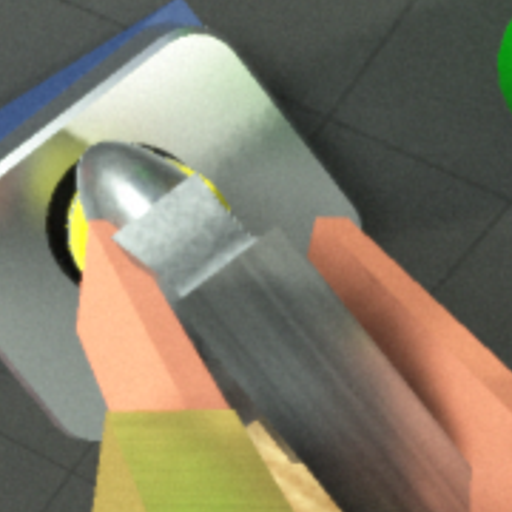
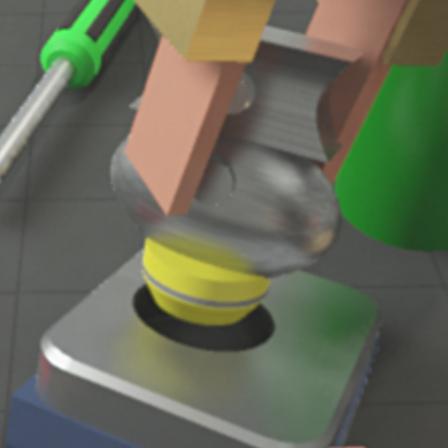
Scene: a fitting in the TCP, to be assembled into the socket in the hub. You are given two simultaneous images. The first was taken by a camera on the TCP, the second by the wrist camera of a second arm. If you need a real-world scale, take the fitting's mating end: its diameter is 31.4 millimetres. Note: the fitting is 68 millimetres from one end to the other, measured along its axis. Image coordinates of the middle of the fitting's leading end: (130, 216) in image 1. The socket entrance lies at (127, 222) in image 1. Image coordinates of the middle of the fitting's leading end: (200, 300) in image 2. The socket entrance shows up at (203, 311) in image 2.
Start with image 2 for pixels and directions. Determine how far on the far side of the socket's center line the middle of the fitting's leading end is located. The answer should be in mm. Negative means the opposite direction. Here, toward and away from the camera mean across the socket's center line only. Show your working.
Image 2: tip at (200, 300), socket at (203, 311)
Image 1: tip at (130, 216), socket at (127, 222)
Let g be the gap along the axis, d the offset away from image 2's camera, and s the offset to the right in image 2
s ≈ -1.4 mm
In image 2 it looks 2.6 mm out along the axis: 0.88 g + 0.48 d = 2.6
In image 1 it looks -1.4 mm across the axis (down is positive): -0.99 d - 0.12 s = -1.4
Solving: g = 2.1 mm, d = 1.6 mm
Final answer: 1.6

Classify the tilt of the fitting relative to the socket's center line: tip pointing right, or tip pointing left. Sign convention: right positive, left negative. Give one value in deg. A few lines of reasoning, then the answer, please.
Tip at (200, 300)
50 mm back along its center line: (239, 109)
If it were straight, that would be at (239, 110)
The difference has a component of 0.3 px left
At about 4.39 px/mm, that's 0.3 / 4.39 = 0.1 mm
Its rear end leans asin(0.1 / 50) = 0° that way
Final answer: 0

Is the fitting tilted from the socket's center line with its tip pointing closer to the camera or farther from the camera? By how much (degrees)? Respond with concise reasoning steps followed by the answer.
If it were straight, the fitting would be seen about 62° from end-on
It's seen about 62° from end-on
Its rear end leans 62 - 62 = 0°
Final answer: 0°
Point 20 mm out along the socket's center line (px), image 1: (166, 260)
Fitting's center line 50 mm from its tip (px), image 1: (258, 331)
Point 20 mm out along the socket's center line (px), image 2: (218, 239)
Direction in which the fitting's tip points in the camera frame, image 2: [-0.15, 0.92, 0.36]
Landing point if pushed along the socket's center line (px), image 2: (198, 307)
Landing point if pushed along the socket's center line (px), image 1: (126, 213)
